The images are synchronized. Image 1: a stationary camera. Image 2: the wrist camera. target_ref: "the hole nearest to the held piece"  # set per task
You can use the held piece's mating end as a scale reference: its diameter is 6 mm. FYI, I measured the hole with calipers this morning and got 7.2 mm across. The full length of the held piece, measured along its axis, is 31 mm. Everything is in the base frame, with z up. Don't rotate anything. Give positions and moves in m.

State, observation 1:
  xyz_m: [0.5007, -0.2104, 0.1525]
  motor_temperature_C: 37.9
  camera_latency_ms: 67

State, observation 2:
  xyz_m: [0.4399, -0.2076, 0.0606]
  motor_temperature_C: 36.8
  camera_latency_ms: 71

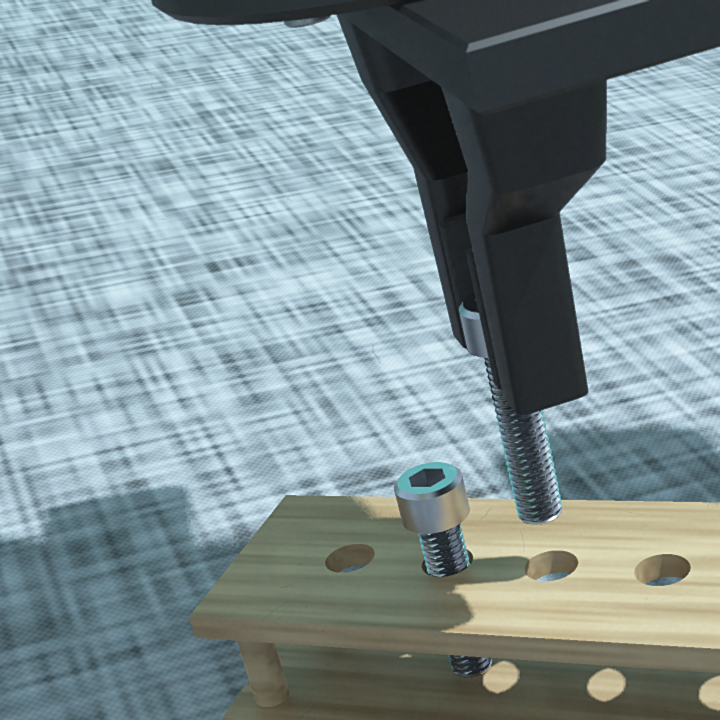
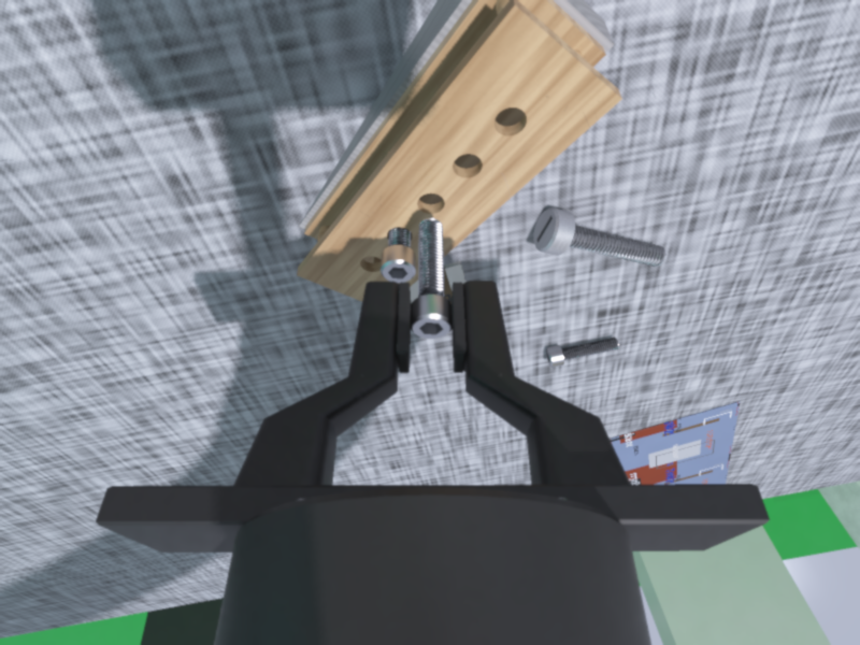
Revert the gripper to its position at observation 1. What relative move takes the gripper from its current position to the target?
[0.0608, -0.0028, 0.0919]
